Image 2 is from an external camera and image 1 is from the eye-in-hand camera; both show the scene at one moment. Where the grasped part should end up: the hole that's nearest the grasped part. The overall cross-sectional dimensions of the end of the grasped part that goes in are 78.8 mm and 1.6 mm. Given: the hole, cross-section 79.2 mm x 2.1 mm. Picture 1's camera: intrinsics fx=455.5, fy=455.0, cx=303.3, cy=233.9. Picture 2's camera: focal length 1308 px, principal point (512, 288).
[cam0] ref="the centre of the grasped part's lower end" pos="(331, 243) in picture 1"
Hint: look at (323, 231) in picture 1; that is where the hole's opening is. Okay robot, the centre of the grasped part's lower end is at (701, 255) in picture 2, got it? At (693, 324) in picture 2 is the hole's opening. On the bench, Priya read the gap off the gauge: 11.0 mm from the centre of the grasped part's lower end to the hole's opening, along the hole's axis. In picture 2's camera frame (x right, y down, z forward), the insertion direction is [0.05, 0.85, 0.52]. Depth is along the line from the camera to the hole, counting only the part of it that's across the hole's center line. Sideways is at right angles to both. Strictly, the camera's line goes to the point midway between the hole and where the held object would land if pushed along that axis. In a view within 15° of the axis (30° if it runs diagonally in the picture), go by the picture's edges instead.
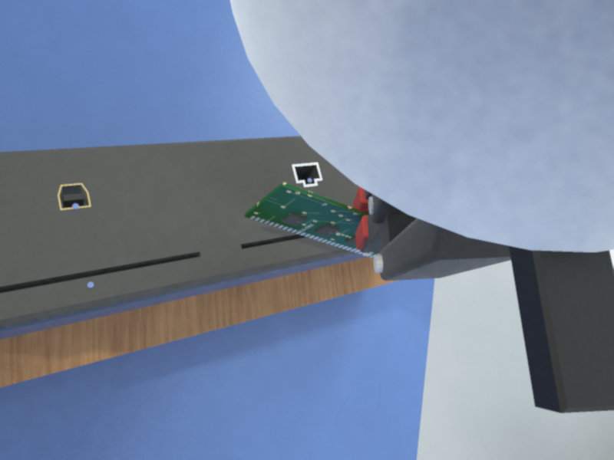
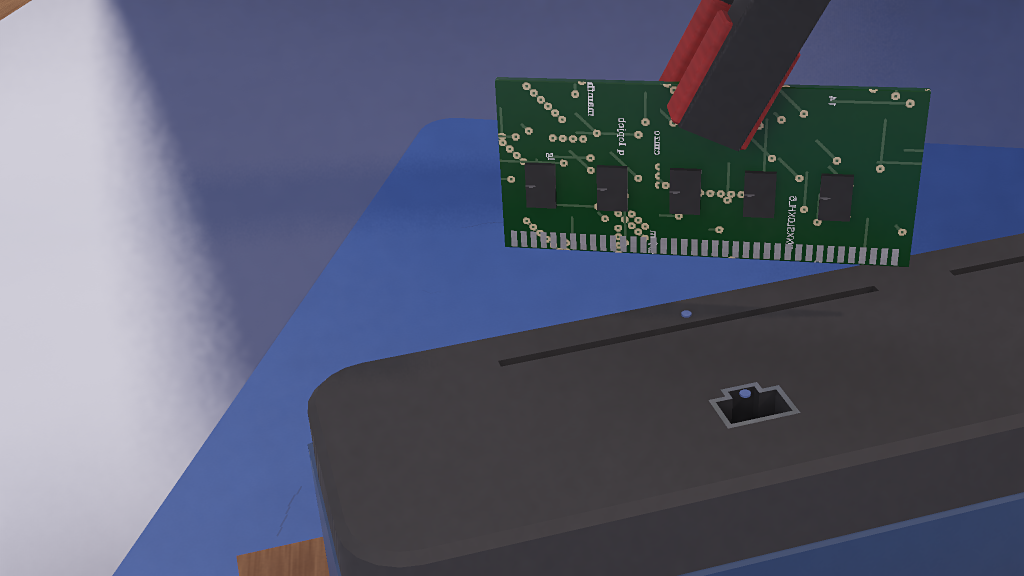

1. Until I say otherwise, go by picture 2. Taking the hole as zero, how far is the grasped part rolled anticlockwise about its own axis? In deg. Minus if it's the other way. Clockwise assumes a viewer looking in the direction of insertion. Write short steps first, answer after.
Across its leading end, its midline runs from (514, 245) to (899, 265)
Matched to the hole, that would run from (518, 290) to (874, 222)
So it's rolled about 26° clockwise
Answer: -26

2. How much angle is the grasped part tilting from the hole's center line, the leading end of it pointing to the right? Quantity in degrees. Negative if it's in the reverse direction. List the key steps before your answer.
Leading end at (701, 255)
20 mm back along its center line: (704, 164)
If it were straight, that would be at (704, 164)
The difference has a component of 0.0 px to the right
At about 5.34 px/mm, that's 0.0 / 5.34 = 0.0 mm
Its back end leans asin(0.0 / 20) = 0° that way
Answer: 0

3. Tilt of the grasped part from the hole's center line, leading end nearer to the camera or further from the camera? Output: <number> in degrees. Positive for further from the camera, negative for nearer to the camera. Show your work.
If it were straight, the grasped part would be seen about 60° from end-on
It's seen about 60° from end-on
Its back end leans 60 - 60 = 0°
Answer: 0

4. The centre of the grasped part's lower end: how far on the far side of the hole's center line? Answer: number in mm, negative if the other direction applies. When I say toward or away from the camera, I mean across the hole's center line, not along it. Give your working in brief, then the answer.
Picture 2: leading end at (701, 255), hole at (693, 324)
Picture 1: leading end at (331, 243), hole at (323, 231)
Let g be the gap along the axis, d the offset away from picture 2's camera, and s the offset to the right in picture 2
s ≈ 1.2 mm
In picture 2 it looks 13.8 mm out along the axis: 0.84 g + 0.55 d = 13.8
In picture 1 it looks 1.1 mm out along the axis: 0.54 g - 0.51 d - 0.67 s = 1.1
Solving: g = 11.1 mm, d = 8.1 mm
Answer: 8.1

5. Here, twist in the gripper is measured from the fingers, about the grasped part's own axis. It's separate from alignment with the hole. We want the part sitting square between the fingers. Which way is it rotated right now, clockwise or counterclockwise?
Right now it's rotated clockwise, by 13°.

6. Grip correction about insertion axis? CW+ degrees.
-13°
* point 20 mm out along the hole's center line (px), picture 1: (347, 220)
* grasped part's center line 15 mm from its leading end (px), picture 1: (351, 234)
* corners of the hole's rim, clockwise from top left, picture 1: (243, 243), (388, 218), (389, 222), (244, 248)
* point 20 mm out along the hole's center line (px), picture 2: (696, 236)
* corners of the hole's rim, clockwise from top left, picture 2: (504, 359), (867, 286), (872, 291), (507, 365)
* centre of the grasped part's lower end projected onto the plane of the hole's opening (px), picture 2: (700, 302)
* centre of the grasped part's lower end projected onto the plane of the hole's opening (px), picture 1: (319, 248)
